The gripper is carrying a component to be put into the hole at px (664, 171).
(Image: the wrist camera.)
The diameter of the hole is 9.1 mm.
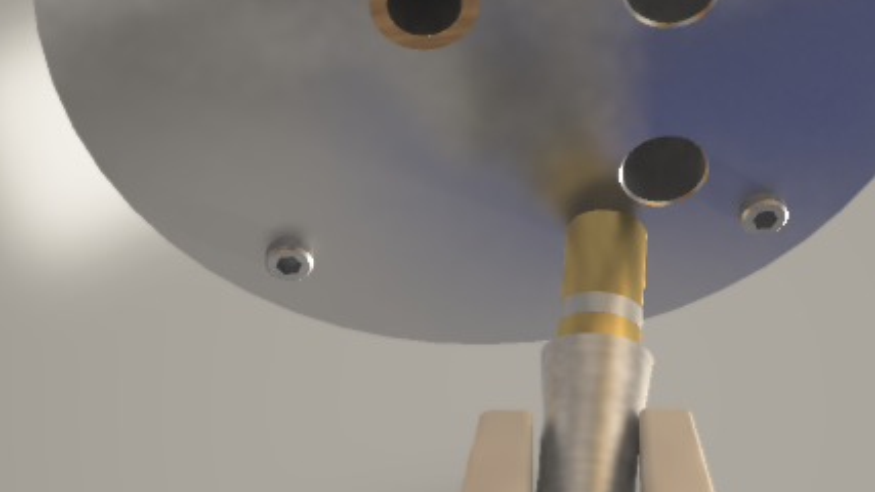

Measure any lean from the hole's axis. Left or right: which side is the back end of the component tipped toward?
Left
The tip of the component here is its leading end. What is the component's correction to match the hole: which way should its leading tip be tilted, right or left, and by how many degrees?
Left, 14 degrees
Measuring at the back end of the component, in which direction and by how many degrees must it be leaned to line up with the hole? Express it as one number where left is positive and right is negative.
-14°
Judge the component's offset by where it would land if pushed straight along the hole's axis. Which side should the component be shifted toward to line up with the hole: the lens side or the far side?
the lens side
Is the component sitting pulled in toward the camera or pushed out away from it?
Pushed out away from the camera, 5.2 mm.
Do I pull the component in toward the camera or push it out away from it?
Pull it in toward the camera, 5.2 mm.
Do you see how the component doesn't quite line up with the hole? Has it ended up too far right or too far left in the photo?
It's ended up too far left.
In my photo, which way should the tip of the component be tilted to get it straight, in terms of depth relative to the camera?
Away from the camera
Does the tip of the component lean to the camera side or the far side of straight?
It leans to the camera side, by 15°.
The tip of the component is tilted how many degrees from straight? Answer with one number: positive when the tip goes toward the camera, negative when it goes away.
+15°
